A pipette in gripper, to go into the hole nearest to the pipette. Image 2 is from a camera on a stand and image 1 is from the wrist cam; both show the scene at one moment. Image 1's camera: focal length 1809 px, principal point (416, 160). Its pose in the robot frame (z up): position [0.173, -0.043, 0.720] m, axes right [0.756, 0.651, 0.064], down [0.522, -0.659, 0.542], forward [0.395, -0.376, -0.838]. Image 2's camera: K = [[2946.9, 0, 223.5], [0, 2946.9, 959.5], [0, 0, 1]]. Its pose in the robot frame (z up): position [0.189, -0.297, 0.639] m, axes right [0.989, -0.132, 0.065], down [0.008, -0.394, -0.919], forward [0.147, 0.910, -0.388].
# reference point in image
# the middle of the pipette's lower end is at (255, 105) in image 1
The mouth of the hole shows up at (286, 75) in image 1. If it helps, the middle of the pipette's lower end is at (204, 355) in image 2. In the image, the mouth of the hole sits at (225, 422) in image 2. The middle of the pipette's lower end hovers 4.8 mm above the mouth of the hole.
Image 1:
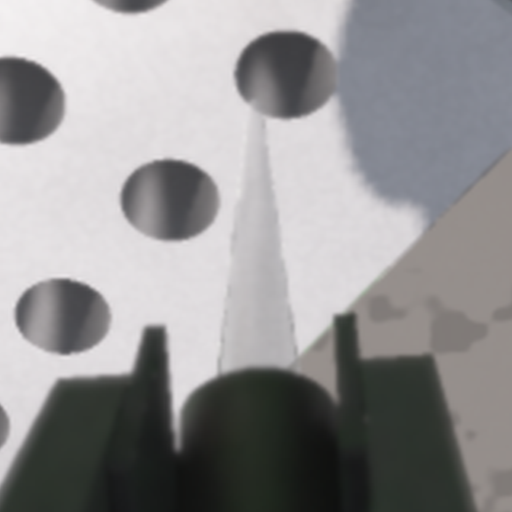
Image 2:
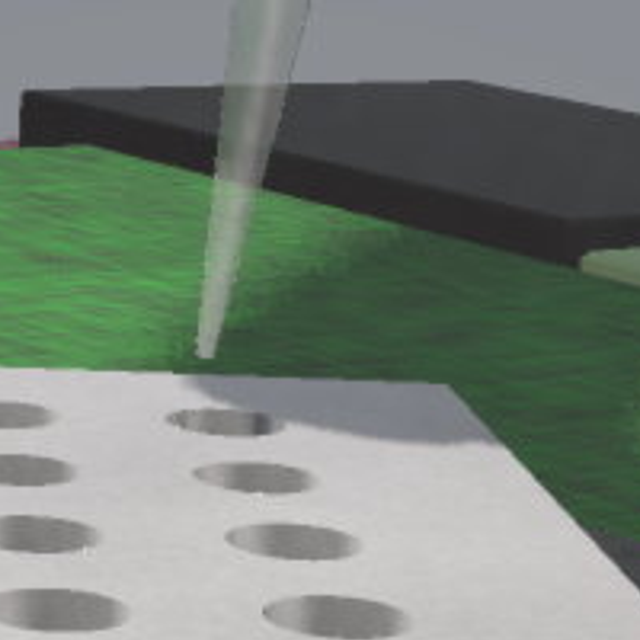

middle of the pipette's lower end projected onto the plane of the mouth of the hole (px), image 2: (200, 426)
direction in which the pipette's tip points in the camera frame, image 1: [-0.07, -0.66, 0.75]
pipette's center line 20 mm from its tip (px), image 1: (257, 290)
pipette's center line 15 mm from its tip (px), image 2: (246, 133)
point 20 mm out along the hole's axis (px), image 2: (245, 121)

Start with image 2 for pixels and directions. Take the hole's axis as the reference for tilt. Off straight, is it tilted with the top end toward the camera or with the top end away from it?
Top toward
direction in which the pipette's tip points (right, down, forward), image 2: [-0.18, 0.87, 0.47]
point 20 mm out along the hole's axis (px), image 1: (287, 217)

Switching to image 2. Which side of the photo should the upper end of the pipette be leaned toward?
The left.

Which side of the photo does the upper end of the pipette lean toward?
The right.
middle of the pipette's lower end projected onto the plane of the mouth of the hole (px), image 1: (255, 74)

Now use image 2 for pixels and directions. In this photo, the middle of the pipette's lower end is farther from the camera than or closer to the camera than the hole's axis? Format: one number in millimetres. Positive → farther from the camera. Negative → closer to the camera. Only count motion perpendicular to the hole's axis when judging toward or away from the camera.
-2

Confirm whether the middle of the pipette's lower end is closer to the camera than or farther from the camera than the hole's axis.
closer
